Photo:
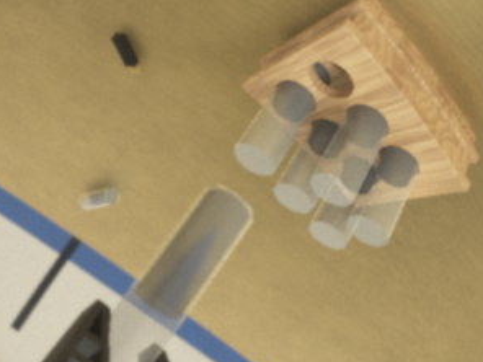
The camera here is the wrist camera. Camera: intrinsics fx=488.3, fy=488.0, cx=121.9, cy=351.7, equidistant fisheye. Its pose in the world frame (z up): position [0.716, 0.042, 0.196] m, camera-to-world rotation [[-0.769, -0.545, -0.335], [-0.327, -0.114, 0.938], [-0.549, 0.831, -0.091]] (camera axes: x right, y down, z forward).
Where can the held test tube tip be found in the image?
[230, 203]

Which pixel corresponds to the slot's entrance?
[331, 80]

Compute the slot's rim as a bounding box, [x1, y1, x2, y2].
[309, 60, 353, 98]

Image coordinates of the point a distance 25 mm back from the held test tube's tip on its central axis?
[190, 257]

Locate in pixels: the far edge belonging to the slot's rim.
[322, 93]

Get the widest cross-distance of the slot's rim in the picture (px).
49

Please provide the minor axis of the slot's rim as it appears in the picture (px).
32

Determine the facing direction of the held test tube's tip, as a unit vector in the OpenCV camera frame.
[0.58, -0.81, 0.10]

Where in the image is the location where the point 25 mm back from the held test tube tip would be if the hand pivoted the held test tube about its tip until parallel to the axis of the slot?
[193, 259]

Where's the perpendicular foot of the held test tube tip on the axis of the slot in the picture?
[244, 220]

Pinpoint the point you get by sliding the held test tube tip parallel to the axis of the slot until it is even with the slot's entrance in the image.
[321, 63]

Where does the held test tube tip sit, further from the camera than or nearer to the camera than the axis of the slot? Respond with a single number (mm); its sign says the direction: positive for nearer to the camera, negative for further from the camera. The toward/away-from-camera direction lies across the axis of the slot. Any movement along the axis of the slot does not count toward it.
5.5

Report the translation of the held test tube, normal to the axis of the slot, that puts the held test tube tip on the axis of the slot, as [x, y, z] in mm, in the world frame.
[-8.9, 2.4, 0.0]

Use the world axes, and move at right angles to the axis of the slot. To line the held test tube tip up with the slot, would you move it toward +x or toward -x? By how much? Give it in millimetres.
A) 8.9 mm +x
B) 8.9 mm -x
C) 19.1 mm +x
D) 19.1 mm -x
B

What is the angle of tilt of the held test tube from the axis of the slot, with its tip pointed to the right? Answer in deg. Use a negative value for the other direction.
2

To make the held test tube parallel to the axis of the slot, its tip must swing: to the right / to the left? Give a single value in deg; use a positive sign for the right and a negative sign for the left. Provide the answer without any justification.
-2

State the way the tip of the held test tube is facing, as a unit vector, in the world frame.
[-0.04, -0.01, -1.00]
